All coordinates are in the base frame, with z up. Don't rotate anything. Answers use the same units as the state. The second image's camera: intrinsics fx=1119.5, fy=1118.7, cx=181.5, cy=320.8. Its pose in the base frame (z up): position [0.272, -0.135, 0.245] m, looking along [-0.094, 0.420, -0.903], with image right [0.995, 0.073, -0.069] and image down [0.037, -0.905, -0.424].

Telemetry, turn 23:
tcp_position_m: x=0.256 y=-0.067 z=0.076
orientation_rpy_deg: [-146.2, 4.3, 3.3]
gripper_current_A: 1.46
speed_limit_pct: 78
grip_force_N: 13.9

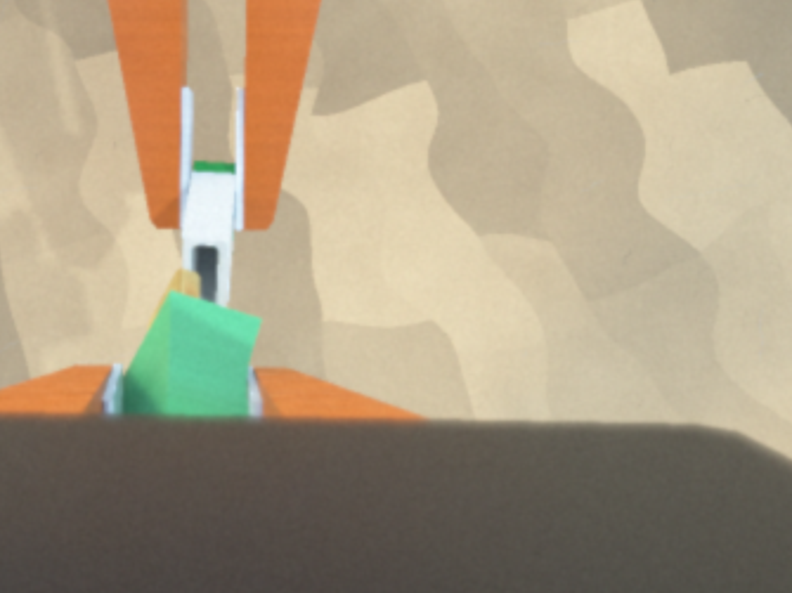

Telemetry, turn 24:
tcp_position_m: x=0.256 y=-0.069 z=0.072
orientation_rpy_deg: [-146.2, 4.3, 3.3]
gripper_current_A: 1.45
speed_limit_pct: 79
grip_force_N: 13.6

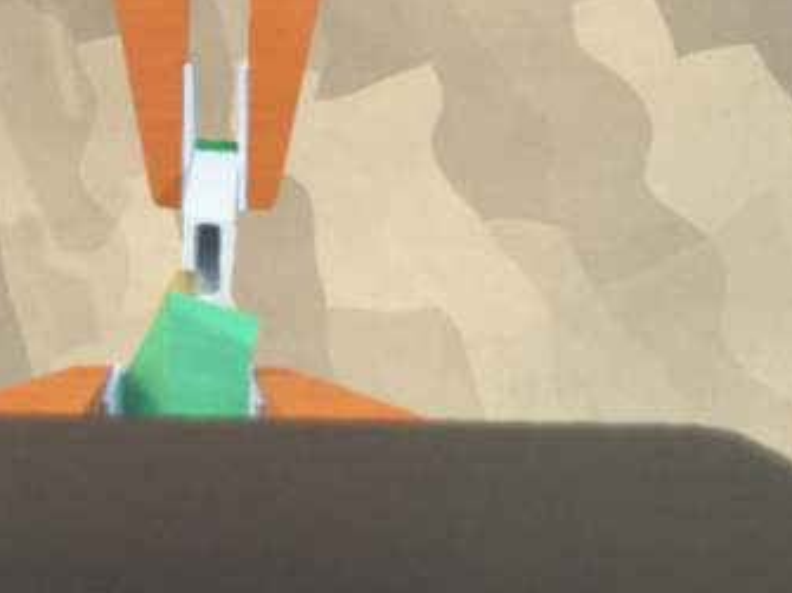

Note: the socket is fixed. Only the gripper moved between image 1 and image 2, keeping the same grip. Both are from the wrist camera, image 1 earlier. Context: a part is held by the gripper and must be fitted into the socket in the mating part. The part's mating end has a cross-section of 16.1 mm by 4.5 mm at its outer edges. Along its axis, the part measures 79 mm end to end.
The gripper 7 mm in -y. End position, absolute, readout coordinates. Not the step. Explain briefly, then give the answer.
Now at x=0.256 y=-0.069 z=0.072
Move by x=0.000 y=-0.007 z=0.000
x: 0.256 + 0.000 = 0.256
y: -0.069 - 0.007 = -0.076
z: 0.072 + 0.000 = 0.072
Final answer: x=0.256 y=-0.076 z=0.072
